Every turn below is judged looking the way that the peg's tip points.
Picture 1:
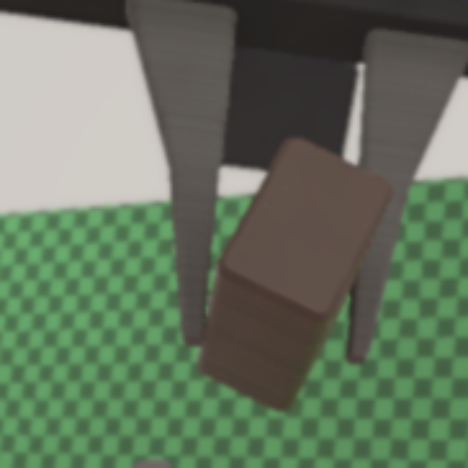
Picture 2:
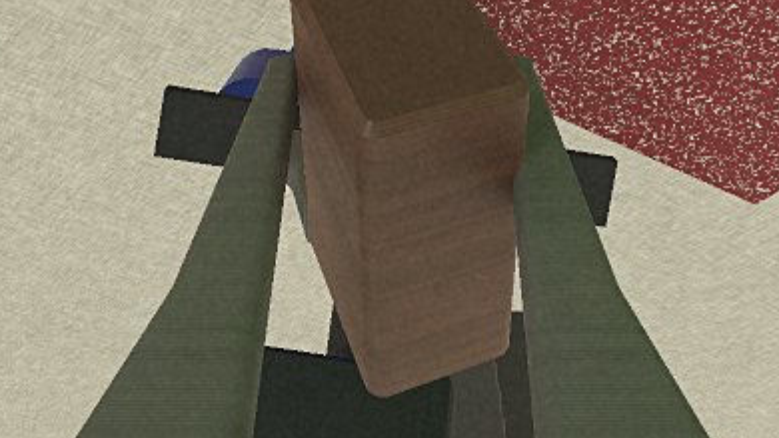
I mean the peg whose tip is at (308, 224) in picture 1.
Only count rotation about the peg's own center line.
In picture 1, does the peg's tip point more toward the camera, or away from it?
toward

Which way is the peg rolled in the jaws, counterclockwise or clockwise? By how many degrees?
21 degrees counterclockwise

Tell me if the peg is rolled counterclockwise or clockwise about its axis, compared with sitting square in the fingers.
counterclockwise
